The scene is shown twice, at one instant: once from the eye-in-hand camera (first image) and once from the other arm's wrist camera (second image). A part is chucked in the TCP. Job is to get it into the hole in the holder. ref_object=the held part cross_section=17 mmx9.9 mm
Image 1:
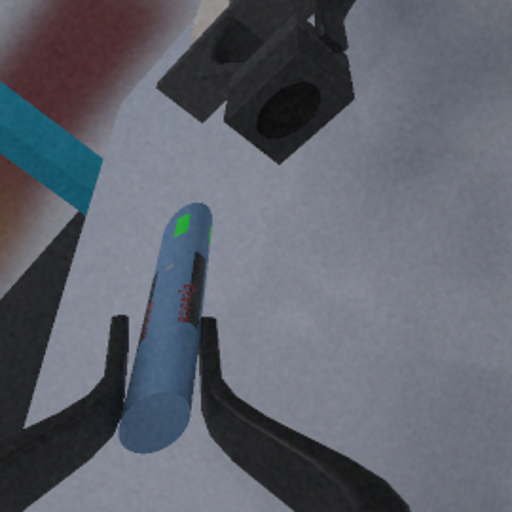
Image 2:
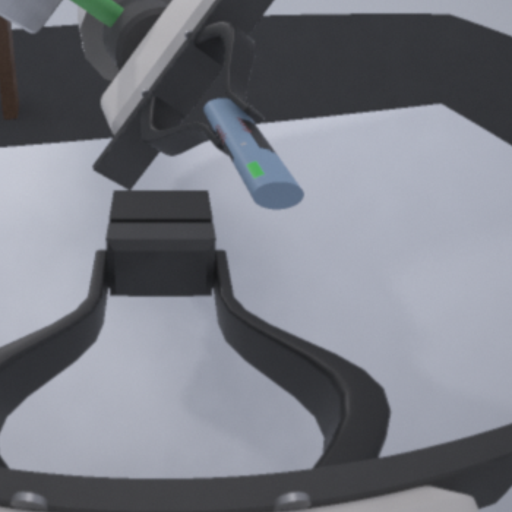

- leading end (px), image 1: [187, 231]
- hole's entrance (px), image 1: [288, 111]
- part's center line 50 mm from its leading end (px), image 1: [161, 381]
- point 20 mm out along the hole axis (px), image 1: [287, 162]
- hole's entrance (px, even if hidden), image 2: [160, 217]
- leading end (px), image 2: [278, 196]
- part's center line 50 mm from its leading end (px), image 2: [231, 121]
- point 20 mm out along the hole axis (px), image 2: [160, 181]
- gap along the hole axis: 11.6 mm
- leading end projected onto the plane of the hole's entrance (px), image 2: [287, 217]
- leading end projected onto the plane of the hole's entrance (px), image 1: [193, 201]

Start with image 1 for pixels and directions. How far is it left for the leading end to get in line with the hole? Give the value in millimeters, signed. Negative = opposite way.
-19.2

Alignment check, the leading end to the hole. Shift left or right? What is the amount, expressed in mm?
right, 19.2 mm

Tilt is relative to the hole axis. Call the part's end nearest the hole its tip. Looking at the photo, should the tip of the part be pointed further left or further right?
It should be pointed further right.

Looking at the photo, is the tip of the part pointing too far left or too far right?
It's pointing too far left.

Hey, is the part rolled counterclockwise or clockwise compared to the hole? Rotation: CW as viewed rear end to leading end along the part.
counterclockwise

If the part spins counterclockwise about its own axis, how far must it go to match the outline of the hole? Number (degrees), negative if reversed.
-12.3

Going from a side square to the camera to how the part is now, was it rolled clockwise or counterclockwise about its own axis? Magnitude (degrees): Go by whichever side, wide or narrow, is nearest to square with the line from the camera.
clockwise, 19.5°

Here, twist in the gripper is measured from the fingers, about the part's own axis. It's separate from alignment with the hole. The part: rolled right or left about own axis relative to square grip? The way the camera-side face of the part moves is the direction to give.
right

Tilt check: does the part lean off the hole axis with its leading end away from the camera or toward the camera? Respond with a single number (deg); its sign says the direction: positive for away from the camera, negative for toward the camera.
9.7

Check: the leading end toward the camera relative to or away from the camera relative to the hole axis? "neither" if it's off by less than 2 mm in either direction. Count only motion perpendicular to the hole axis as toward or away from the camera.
away

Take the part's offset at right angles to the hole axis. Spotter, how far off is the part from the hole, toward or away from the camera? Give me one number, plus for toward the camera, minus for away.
-28.8 mm

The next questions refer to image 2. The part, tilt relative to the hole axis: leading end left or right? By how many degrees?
right, 8.2°

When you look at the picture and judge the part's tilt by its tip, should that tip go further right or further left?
The tip should go further left.

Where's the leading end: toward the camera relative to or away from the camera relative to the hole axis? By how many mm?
away, 8.5 mm

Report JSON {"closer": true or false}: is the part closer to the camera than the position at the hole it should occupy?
{"closer": false}
